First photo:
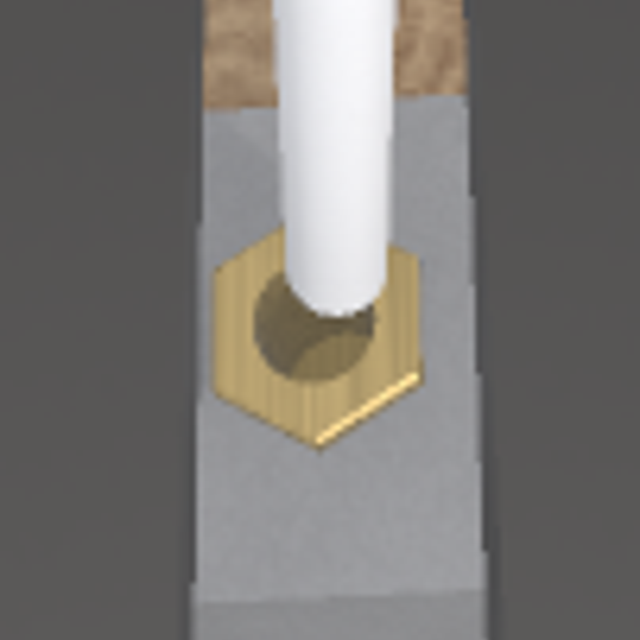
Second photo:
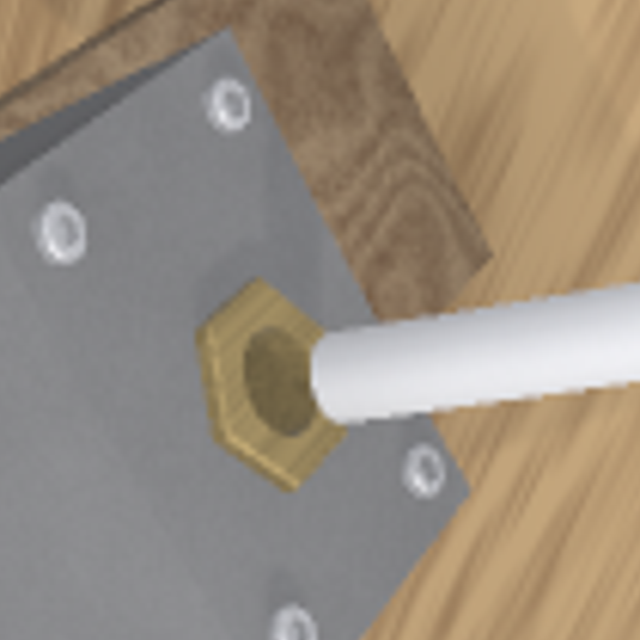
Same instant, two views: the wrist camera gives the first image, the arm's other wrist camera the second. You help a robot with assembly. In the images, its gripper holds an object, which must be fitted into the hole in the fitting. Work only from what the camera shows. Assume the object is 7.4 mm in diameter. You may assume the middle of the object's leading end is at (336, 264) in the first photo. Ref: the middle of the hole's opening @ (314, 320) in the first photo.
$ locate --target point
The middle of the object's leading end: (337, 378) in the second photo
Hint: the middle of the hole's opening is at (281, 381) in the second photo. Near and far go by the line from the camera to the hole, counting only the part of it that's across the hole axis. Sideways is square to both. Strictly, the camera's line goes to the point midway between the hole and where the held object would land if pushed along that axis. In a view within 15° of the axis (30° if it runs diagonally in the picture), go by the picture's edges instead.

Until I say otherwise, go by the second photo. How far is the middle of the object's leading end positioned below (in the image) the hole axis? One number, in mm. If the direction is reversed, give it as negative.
1.3

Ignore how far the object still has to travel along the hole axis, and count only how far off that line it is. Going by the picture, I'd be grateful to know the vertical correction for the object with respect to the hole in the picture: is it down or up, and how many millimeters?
Up, 1.3 mm

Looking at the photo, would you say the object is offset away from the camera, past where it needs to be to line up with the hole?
Yes

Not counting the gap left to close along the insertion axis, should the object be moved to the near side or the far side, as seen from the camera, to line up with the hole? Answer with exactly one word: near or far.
near

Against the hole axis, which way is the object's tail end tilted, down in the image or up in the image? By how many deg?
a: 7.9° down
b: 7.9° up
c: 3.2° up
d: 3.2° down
a

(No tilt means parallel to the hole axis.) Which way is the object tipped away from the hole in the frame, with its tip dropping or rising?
rising

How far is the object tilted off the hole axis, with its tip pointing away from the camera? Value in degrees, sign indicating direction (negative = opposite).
-2.6
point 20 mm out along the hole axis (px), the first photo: (268, 220)
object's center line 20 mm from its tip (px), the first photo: (335, 157)
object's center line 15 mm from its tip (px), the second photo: (480, 356)
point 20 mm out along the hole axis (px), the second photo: (456, 319)
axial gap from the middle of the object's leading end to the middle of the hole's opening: 3.3 mm
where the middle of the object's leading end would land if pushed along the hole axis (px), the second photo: (310, 387)
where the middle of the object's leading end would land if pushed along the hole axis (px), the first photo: (343, 280)
